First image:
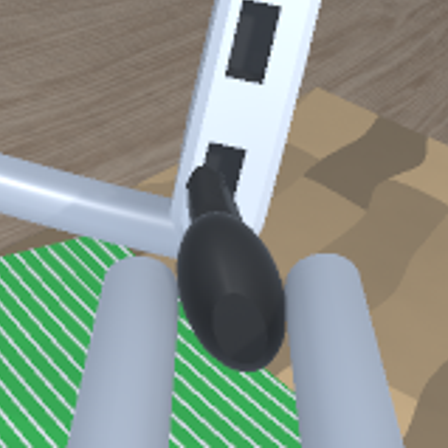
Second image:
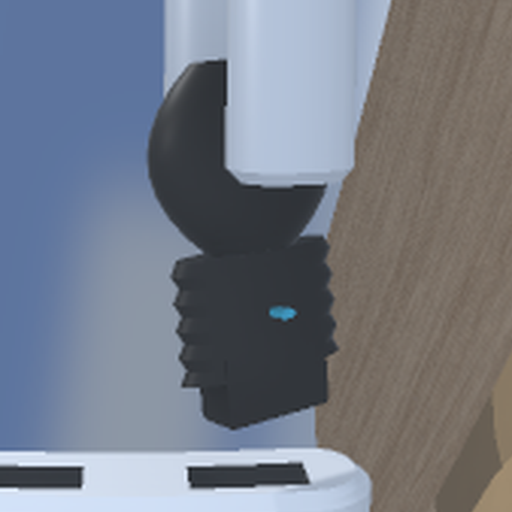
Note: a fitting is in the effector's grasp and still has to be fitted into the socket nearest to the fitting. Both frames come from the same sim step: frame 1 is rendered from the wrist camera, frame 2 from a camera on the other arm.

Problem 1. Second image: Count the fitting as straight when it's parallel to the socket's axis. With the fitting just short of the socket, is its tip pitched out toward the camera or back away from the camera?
Out toward the camera

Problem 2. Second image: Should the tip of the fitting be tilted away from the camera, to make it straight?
Yes

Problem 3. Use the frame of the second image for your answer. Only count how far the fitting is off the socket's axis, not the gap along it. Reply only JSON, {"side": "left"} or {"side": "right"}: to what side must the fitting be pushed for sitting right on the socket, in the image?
{"side": "left"}

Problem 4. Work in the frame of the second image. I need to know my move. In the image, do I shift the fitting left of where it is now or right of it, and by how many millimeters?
Left of it, 2 mm

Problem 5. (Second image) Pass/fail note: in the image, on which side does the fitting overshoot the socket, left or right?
Right

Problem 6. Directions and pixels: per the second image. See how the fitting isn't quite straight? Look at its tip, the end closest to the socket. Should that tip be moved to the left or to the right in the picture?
Left

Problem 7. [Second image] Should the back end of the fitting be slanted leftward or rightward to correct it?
It should be slanted rightward.
